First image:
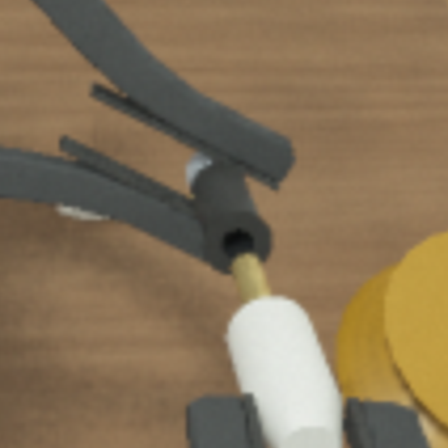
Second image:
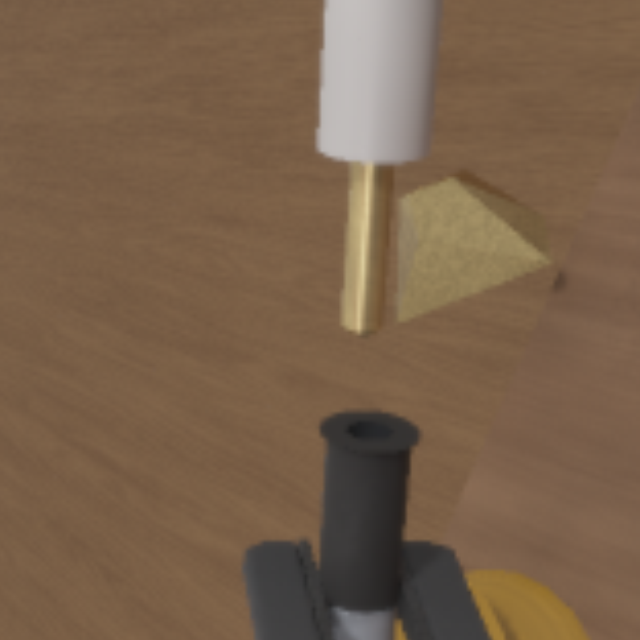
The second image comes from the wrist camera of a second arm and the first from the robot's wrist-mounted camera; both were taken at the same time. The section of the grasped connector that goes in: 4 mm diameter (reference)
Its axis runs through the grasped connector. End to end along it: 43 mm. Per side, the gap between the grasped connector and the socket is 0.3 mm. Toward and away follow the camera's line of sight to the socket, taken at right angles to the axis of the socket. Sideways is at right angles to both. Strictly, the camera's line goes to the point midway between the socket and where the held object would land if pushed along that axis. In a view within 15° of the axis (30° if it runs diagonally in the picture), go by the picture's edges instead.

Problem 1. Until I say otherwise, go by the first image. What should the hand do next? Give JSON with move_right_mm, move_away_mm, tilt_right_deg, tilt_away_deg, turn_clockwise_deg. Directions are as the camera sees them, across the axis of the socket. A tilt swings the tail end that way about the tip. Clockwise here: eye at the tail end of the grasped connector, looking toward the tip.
{"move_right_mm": 0.0, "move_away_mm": 2.9, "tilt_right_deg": 0, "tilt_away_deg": 0, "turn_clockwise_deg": 0}
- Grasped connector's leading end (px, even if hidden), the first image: (245, 265)
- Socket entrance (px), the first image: (237, 243)
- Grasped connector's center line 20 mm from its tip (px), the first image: (271, 342)
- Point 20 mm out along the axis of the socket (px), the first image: (261, 313)
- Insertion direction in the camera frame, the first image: [-0.04, -0.43, 0.90]
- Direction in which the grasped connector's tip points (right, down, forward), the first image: [-0.04, -0.43, 0.90]
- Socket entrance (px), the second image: (369, 431)
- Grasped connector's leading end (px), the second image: (361, 330)
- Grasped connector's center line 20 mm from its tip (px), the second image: (375, 128)
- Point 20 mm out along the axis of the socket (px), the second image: (383, 244)
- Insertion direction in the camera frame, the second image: [0.01, 0.93, 0.37]
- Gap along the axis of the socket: 0.0119 m
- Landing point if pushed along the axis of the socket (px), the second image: (354, 440)
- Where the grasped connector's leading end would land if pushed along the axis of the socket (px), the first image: (231, 226)
